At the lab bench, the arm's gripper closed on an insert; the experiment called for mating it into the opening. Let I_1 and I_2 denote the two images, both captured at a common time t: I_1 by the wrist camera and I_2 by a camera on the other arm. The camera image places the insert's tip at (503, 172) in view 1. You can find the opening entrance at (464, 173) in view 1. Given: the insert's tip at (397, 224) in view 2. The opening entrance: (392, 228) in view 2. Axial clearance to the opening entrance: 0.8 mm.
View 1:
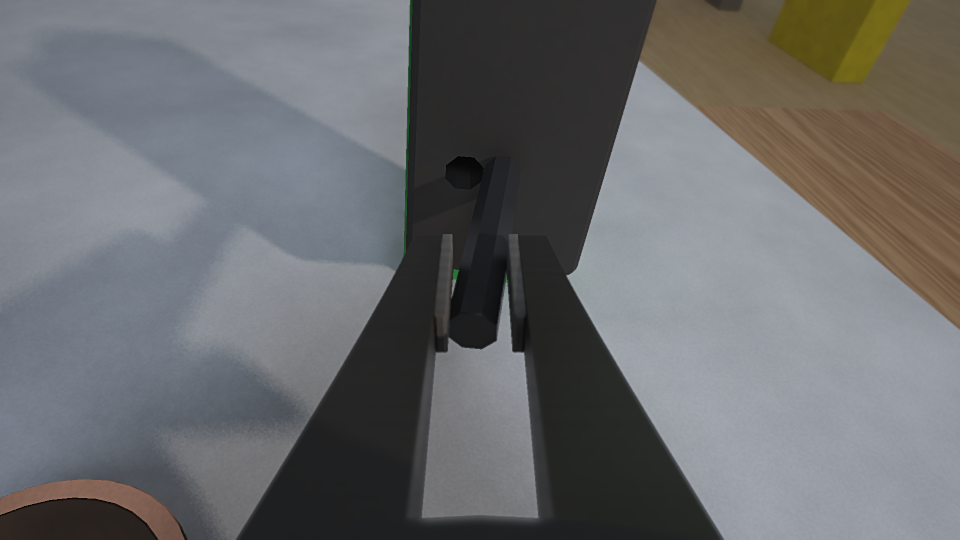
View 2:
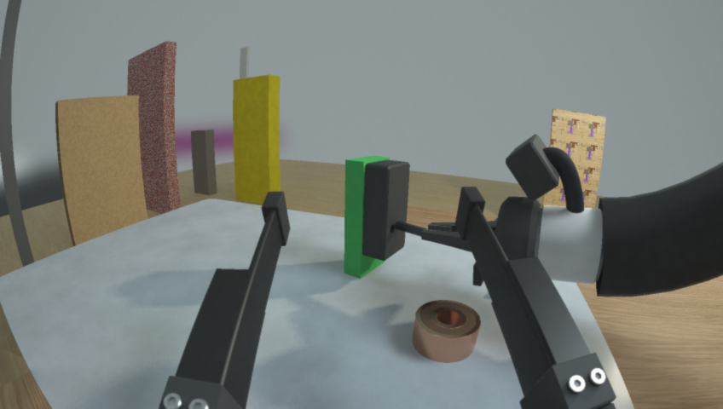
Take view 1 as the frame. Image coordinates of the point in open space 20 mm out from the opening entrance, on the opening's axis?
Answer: (464, 228)

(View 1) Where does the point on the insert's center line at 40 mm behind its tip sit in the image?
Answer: (478, 296)

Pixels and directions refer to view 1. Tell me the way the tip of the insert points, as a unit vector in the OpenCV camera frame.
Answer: [0.13, -0.64, 0.75]

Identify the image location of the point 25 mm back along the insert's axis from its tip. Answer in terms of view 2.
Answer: (419, 231)

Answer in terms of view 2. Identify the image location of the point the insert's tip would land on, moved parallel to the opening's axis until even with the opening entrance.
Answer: (396, 224)

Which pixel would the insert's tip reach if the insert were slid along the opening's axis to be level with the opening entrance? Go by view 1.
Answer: (503, 170)

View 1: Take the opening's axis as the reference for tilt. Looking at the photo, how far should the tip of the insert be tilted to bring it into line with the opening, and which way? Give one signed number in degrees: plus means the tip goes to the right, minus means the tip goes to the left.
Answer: -9.1°

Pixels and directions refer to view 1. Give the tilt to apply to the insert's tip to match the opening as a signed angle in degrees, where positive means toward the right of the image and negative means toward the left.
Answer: -9.1°

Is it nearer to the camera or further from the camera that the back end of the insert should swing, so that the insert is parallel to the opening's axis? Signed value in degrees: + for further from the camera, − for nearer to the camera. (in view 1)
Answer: 1.5

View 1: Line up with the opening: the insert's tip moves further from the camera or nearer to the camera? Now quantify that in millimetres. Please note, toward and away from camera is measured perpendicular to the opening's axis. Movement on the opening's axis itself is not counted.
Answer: Further, 0.1 mm
